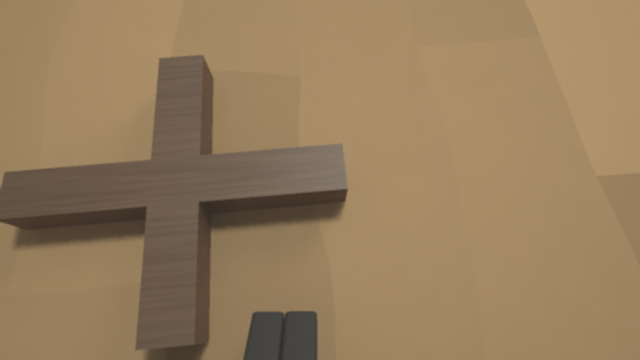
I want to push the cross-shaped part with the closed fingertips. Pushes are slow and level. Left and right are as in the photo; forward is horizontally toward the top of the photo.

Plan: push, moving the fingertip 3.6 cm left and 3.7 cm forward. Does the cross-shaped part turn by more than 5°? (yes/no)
yes

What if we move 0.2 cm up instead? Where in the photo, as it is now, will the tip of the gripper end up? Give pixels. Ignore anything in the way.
[284, 325]

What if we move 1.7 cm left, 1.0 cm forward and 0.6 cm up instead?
[219, 285]

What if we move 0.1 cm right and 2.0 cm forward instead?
[290, 251]
